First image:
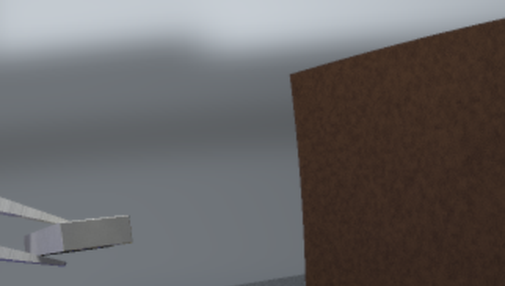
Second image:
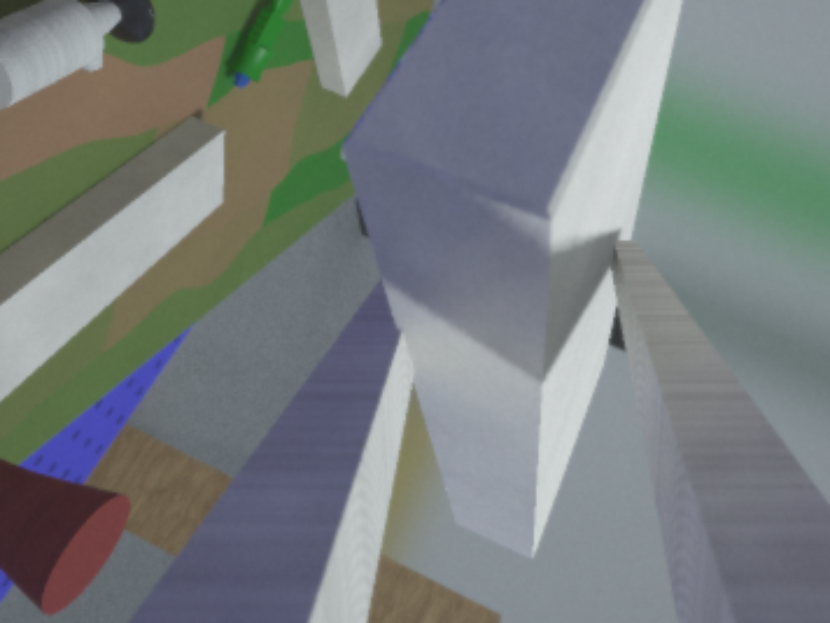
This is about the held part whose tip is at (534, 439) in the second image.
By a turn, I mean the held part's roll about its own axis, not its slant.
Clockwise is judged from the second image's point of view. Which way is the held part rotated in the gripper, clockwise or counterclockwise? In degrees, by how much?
22.8 degrees clockwise
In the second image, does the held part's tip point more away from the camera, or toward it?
away
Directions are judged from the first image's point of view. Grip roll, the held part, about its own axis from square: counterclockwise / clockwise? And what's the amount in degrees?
22.8 degrees counterclockwise
